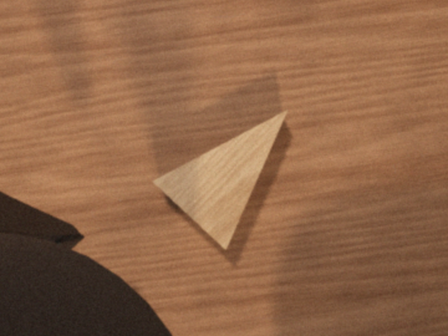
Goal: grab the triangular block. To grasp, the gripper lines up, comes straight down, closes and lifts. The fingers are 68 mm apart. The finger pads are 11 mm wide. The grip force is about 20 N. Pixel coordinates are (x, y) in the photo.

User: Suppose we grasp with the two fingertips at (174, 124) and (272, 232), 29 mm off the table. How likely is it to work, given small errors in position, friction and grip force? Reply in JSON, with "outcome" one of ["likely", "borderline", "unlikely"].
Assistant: {"outcome": "unlikely"}
